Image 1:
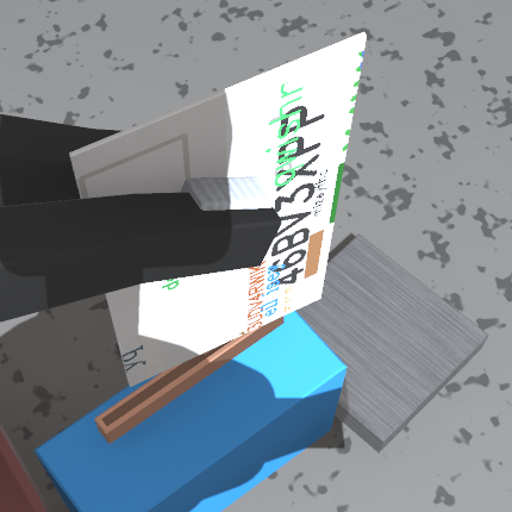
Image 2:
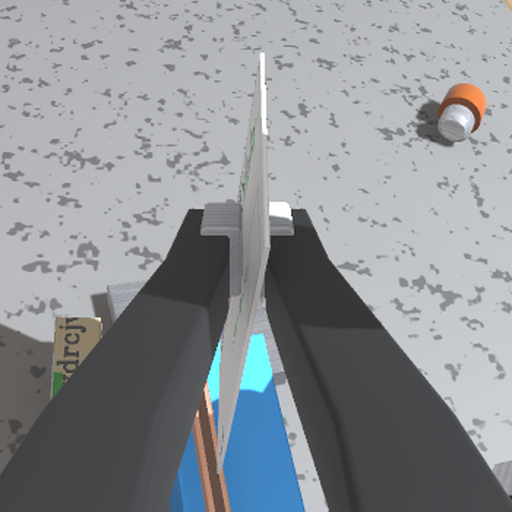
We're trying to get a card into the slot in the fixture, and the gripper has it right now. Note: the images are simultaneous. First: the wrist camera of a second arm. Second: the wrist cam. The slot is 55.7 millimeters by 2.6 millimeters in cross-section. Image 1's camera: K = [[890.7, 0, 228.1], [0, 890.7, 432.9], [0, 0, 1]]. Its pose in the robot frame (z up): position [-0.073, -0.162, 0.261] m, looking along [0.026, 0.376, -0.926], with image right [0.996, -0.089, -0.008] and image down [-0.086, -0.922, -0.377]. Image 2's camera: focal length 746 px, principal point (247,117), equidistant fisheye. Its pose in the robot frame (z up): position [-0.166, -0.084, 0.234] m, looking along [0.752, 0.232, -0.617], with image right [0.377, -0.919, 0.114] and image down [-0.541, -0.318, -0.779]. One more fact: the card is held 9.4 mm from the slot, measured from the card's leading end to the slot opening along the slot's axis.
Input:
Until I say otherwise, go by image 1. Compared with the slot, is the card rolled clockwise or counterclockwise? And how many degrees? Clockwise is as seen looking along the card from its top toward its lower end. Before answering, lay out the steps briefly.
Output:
Across its lower end, its midline runs from (134,383) to (315,299)
Matched to the slot, that would run from (143,397) to (305,286)
So it's rolled about 10° clockwise
=> Clockwise, 10 degrees

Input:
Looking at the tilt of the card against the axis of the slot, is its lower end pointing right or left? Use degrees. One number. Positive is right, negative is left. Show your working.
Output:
Lower end at (226,340)
50 mm back along its center line: (224,223)
If it were straight, that would be at (224,222)
The difference has a component of 0.5 px right
At about 5.0 px/mm, that's 0.5 / 5.0 = 0.1 mm
Its top leans asin(0.1 / 50) = 0° that way
=> 0

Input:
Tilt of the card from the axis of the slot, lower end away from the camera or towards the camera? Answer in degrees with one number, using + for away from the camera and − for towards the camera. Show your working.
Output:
Lower end at (226,340)
50 mm back along its center line: (224,223)
If it were straight, that would be at (224,222)
The difference has a component of 0.6 px towards the camera
At about 4.19 px/mm, that's 0.6 / 4.19 = 0.1 mm
Its top leans asin(0.1 / 50) = 0° that way
=> 0
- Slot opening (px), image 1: (191,362)
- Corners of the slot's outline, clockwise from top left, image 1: (101,419), (272,301), (278,308), (107,426)
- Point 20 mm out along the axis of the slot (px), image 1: (188,324)
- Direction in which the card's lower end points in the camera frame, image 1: [0.01, 0.37, 0.93]
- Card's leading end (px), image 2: (220,382)
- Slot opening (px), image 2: (205,426)
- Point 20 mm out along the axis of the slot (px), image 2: (211,390)
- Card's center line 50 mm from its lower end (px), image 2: (242,262)
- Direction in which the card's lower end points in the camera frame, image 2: [-0.12, 0.78, 0.62]
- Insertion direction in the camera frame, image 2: [-0.11, 0.78, 0.62]
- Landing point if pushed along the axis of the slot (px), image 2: (217,400)
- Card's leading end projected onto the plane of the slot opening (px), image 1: (227,358)
